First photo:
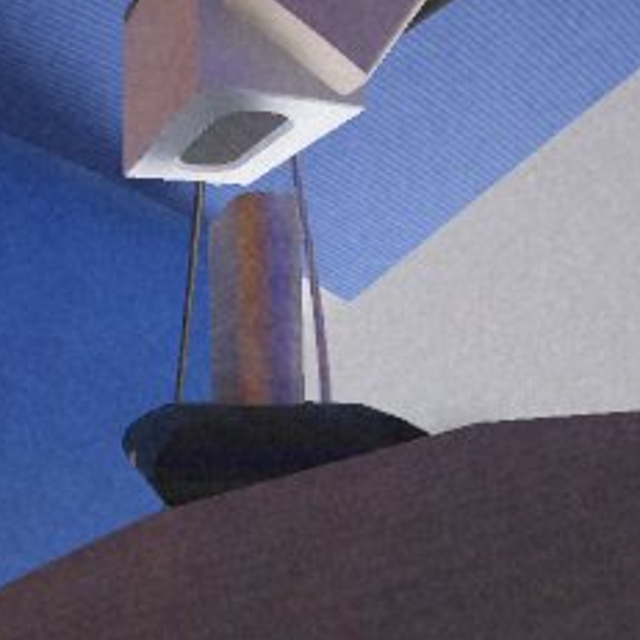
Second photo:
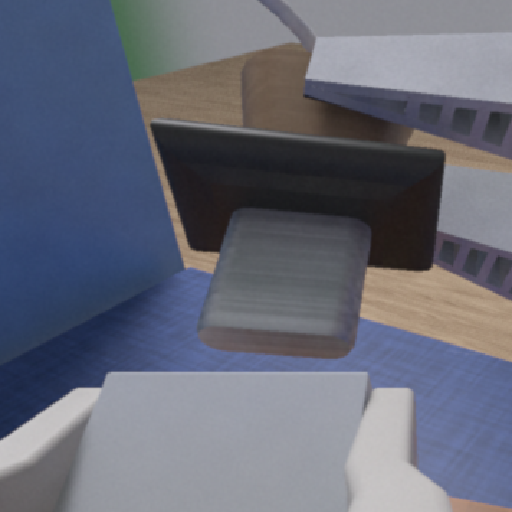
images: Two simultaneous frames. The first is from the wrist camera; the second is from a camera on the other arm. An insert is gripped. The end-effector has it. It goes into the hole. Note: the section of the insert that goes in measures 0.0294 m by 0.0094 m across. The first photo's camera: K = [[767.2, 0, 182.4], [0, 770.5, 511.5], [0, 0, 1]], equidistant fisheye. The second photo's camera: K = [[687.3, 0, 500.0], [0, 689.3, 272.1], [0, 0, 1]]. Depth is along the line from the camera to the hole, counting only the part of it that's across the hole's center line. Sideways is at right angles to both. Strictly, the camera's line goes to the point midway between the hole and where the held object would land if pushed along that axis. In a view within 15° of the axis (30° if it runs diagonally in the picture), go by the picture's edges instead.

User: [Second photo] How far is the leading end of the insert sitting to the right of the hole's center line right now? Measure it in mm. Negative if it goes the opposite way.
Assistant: 0.6
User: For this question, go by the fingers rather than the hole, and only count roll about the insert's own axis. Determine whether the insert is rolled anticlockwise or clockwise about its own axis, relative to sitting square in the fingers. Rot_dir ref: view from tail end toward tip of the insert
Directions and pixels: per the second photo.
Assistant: clockwise
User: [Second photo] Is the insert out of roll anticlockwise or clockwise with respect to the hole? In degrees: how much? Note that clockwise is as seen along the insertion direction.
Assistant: anticlockwise, 9 deg
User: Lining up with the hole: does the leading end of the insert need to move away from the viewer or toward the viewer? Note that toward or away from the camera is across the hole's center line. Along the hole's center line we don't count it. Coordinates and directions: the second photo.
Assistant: away
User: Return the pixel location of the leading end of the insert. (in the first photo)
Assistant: (248,213)
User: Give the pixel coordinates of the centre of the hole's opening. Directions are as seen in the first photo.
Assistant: (229,145)
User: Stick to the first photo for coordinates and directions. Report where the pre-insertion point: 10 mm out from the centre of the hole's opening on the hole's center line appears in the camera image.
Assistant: (230,206)
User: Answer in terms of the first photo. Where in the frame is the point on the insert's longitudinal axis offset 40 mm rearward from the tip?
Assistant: (255,475)
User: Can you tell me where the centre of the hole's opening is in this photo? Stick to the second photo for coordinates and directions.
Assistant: (258,403)
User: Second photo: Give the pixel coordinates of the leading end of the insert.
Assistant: (275,343)
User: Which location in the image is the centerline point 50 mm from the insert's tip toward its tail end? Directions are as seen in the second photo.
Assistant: (318,159)
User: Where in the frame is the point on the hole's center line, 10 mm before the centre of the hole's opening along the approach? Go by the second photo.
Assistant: (269,356)
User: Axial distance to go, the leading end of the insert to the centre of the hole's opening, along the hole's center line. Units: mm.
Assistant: 11.3 mm
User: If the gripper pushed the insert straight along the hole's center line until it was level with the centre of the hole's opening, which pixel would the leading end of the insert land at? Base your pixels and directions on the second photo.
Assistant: (262,397)
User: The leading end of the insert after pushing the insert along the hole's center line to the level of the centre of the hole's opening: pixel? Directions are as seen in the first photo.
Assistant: (246,143)
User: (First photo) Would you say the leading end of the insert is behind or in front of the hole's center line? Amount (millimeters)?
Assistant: in front, 0.6 mm
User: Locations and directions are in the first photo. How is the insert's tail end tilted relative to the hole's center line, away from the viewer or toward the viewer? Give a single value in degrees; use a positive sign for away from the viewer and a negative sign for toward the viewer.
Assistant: 0
